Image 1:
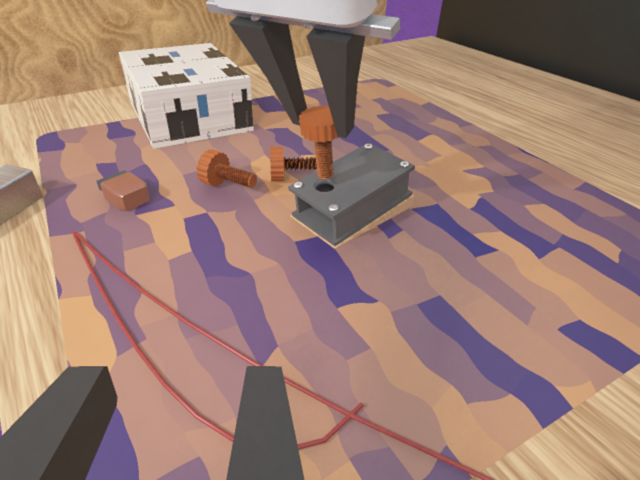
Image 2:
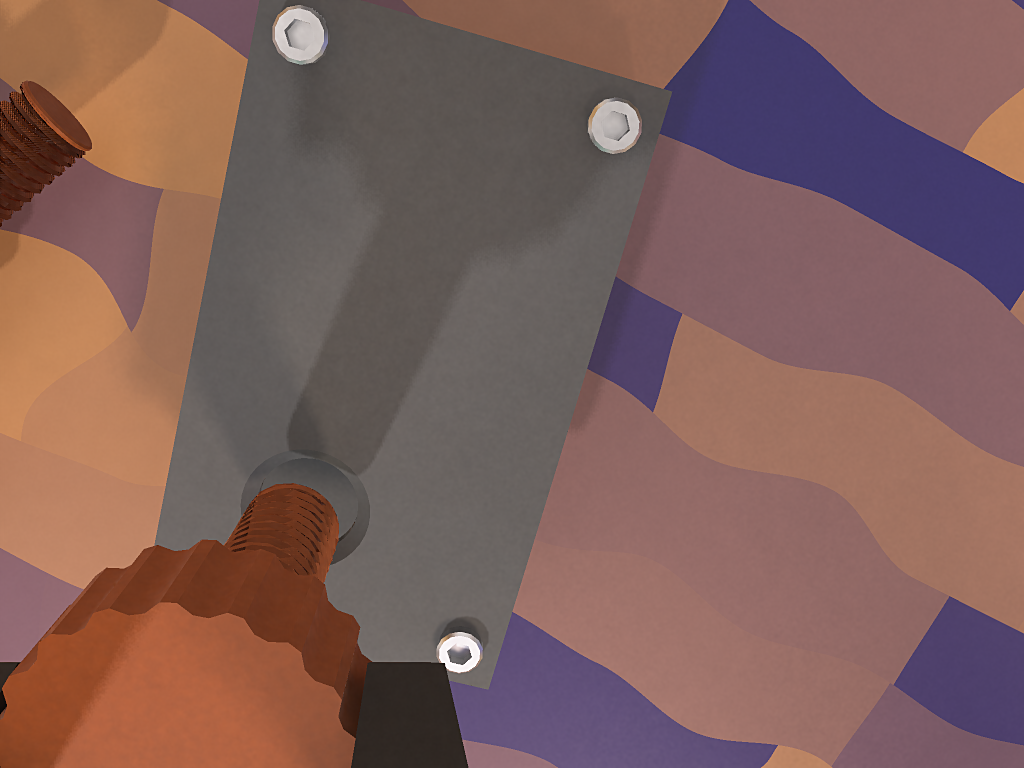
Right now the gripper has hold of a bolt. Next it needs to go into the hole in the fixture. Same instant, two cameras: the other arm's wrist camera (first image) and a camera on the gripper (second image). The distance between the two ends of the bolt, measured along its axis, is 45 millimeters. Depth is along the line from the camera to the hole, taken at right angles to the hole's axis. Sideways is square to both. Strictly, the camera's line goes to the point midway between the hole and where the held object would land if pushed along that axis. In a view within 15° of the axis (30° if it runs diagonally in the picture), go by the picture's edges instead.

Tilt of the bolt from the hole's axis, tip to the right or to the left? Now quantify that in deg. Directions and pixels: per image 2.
0 degrees
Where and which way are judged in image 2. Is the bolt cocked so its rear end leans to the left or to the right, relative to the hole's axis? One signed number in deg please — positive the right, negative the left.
0
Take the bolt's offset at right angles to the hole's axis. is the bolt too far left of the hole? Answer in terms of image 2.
yes
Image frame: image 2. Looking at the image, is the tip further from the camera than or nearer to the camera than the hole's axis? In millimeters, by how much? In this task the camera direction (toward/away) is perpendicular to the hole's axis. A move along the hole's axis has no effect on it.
1.1 mm nearer
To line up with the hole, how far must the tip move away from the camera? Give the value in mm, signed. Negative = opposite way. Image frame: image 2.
1.1
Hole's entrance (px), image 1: [325, 185]
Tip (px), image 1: [325, 174]
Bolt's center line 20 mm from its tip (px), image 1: [323, 150]
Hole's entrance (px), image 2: [305, 510]
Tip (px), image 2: [292, 526]
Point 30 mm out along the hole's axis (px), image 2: [250, 628]
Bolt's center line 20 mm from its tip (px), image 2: [253, 607]
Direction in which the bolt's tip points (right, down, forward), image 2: [-0.02, -0.28, 0.96]
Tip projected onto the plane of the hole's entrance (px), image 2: [304, 501]
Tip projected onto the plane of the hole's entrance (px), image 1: [326, 184]
